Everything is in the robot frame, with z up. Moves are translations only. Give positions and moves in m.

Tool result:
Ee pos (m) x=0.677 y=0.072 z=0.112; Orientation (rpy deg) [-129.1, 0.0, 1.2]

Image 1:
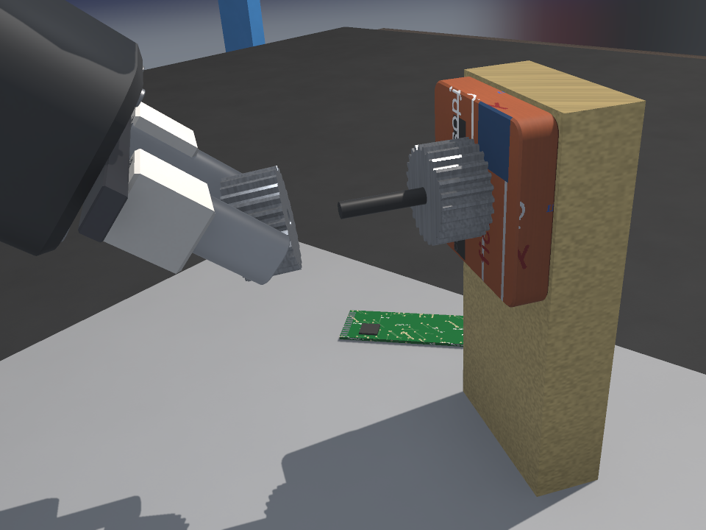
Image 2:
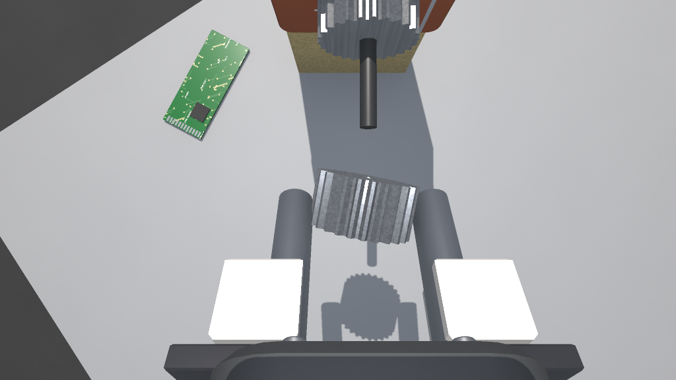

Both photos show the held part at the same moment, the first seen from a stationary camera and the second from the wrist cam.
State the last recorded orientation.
[-129.1, 0.0, 1.2]
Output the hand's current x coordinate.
0.677 m
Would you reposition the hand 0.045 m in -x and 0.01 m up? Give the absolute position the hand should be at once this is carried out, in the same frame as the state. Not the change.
x=0.632 y=0.072 z=0.122
